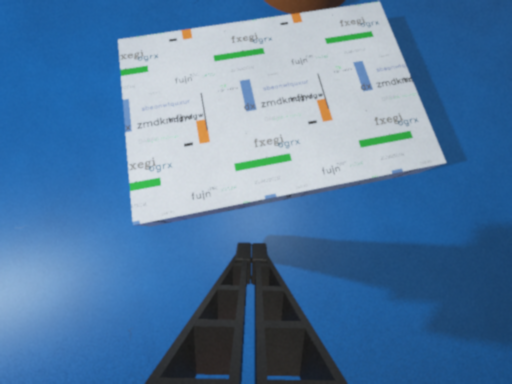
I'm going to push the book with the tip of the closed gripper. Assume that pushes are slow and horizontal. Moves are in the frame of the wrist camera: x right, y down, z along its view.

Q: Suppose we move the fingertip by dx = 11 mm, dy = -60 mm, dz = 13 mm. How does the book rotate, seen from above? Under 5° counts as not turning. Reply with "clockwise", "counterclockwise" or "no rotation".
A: no rotation

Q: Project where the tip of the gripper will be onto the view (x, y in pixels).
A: (269, 154)
